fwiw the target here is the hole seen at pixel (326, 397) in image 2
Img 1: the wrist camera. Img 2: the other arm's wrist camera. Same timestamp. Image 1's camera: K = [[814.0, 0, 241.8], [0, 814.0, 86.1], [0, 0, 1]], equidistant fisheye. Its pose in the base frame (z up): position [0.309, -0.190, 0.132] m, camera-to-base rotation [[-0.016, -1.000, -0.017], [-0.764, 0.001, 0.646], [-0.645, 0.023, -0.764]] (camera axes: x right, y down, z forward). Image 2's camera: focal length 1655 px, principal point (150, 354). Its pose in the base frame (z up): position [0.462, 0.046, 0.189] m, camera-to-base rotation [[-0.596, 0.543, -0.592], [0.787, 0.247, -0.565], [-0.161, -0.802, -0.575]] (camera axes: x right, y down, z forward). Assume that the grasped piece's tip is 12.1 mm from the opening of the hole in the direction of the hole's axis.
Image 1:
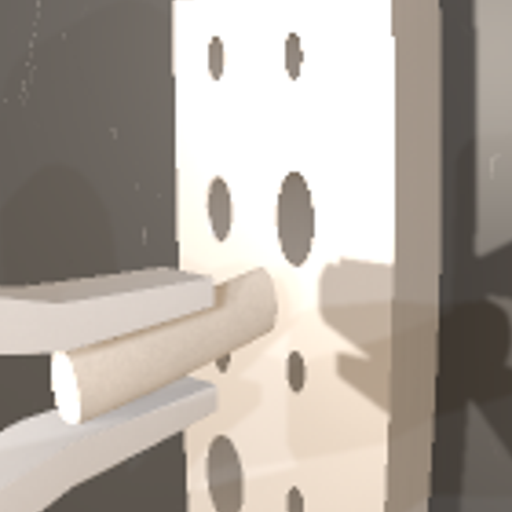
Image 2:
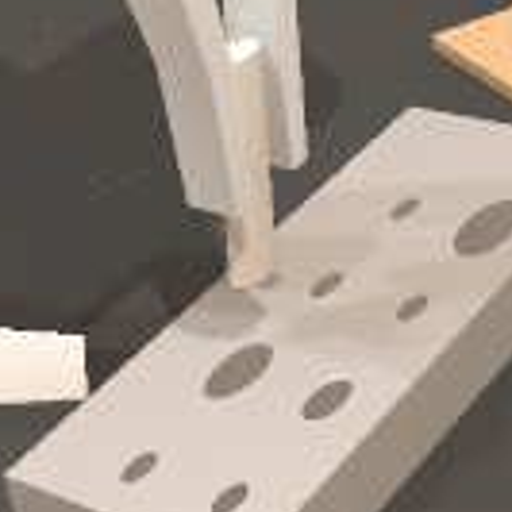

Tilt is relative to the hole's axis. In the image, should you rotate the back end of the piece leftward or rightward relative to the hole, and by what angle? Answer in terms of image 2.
Leftward, 3°

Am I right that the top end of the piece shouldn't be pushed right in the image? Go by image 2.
Yes

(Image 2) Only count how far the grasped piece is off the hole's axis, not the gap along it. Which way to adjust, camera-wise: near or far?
Near.

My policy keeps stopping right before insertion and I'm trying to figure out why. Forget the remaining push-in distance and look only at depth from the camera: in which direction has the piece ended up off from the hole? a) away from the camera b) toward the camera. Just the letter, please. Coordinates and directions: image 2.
a

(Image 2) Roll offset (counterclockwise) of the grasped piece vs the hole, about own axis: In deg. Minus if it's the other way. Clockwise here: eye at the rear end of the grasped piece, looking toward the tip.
0
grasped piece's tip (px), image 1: (265, 299)
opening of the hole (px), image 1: (218, 209)
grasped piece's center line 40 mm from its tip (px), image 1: (76, 385)
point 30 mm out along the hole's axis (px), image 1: (97, 233)
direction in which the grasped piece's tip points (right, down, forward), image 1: [0.65, -0.11, 0.76]
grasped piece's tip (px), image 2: (254, 276)
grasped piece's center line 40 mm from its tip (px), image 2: (236, 62)
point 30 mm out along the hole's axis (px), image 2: (308, 248)
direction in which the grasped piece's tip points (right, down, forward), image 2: [0.10, 0.84, 0.53]
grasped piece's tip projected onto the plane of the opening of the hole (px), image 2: (262, 331)
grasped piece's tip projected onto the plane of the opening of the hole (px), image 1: (308, 284)
